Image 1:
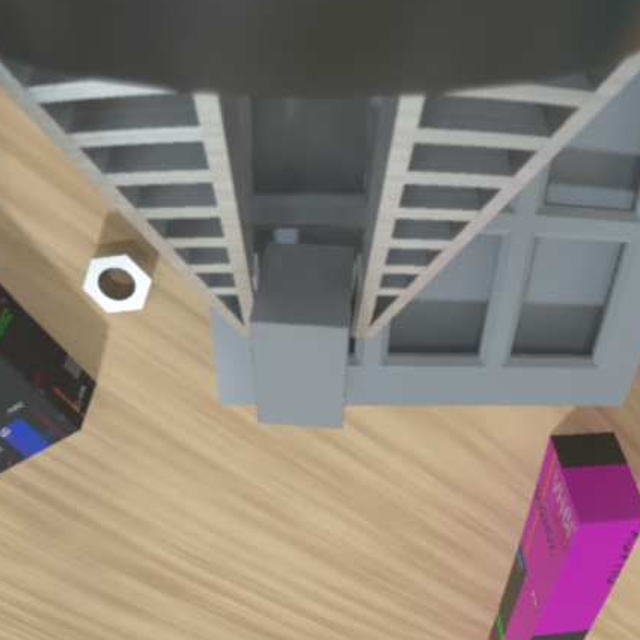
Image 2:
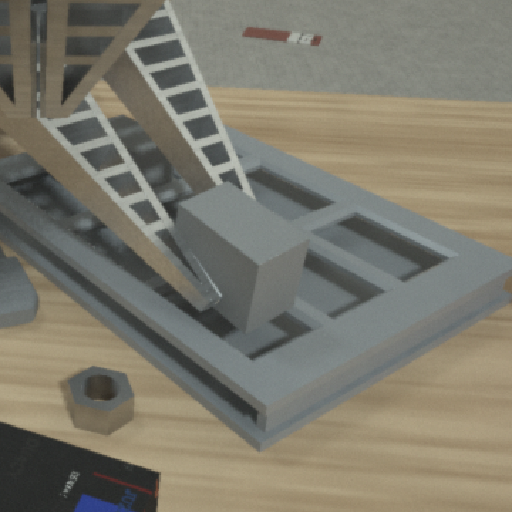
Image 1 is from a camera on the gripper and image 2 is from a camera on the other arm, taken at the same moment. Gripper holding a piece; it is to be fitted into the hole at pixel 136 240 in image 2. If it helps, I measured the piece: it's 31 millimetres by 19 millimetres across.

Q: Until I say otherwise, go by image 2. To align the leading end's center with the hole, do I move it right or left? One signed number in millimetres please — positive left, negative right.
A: +29.9
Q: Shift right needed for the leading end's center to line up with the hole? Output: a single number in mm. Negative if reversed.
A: -29.9
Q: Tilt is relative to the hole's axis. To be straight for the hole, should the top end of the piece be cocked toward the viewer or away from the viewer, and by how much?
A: Away from the viewer, 9°
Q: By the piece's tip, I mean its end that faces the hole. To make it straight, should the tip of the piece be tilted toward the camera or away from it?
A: The tip should be tilted 9° toward the camera.
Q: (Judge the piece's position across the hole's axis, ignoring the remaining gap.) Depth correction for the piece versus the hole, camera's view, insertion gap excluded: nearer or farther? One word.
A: farther
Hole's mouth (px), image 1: (309, 120)
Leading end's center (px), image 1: (310, 297)
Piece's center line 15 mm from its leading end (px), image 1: (304, 343)
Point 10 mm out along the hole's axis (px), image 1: (309, 136)
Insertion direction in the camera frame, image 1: [-0.01, -0.65, 0.76]
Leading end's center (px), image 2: (230, 288)
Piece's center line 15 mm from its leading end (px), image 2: (237, 249)
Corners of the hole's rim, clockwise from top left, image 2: (72, 227), (129, 207), (202, 253), (143, 277)
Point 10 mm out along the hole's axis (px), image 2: (137, 213)
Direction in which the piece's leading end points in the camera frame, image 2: [-0.01, 0.81, 0.59]
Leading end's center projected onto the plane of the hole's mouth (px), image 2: (228, 300)
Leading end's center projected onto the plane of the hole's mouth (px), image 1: (310, 288)
